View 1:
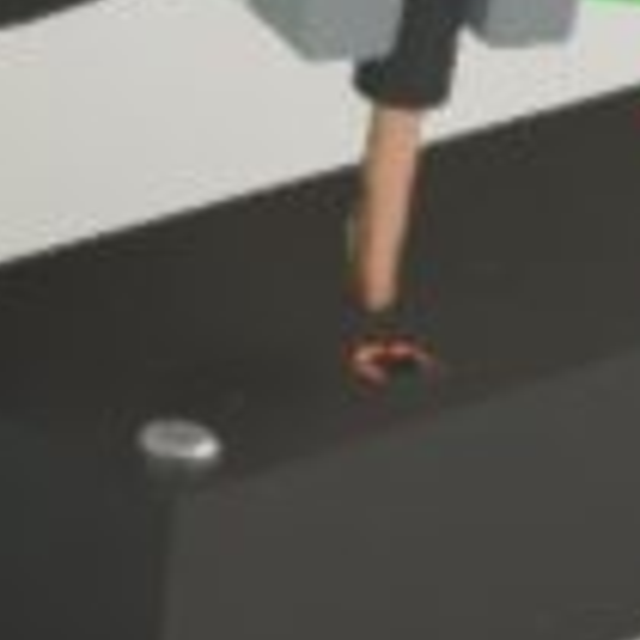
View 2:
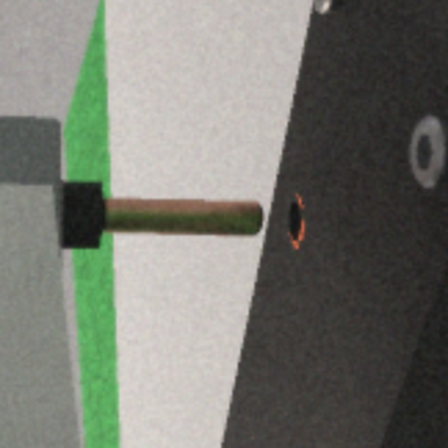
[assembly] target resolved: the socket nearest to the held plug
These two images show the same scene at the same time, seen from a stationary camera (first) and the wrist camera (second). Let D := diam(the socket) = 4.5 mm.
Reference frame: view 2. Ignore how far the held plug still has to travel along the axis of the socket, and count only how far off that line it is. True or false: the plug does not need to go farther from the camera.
False

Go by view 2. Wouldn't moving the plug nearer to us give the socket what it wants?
No

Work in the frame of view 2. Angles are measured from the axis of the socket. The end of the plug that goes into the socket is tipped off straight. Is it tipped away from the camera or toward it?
toward

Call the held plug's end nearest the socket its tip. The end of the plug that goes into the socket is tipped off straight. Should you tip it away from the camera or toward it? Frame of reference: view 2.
away

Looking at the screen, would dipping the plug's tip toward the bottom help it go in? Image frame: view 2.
No

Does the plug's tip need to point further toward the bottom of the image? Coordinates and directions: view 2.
No
